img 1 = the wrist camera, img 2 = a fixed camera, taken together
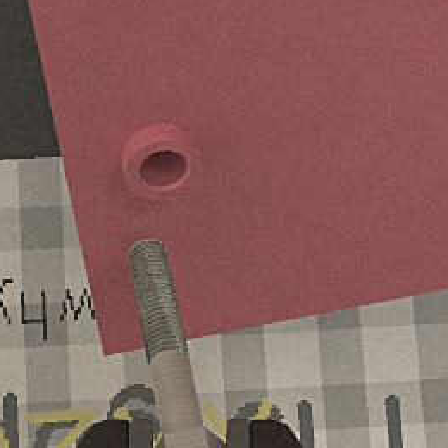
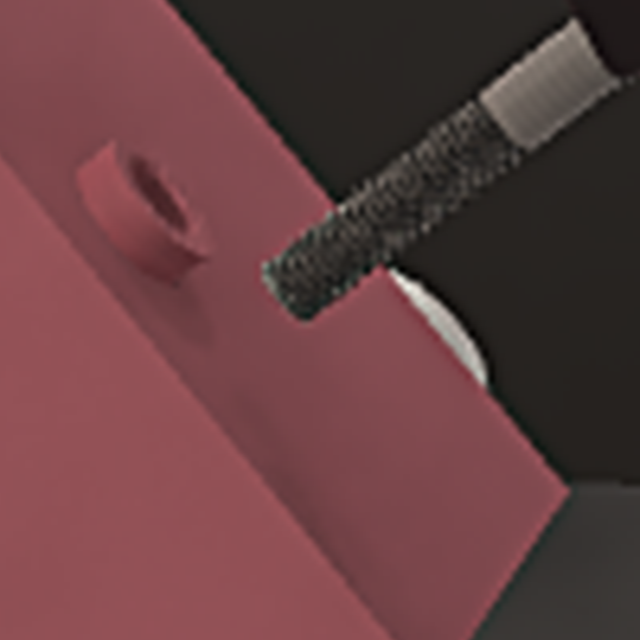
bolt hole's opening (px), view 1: [163, 171]
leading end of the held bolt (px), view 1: [146, 251]
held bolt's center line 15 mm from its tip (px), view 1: [169, 361]
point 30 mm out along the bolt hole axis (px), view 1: [217, 402]
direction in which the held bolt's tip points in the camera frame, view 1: [-0.16, -0.64, 0.75]
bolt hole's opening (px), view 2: [163, 196]
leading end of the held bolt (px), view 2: [284, 294]
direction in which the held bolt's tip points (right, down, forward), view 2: [-0.69, 0.61, 0.38]
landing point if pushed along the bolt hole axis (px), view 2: [245, 324]
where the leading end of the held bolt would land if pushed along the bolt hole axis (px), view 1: [142, 233]

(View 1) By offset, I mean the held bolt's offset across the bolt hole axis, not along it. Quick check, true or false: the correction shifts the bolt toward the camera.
True

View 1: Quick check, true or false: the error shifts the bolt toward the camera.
False

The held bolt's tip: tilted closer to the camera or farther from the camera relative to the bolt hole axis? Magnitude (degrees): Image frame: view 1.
0°
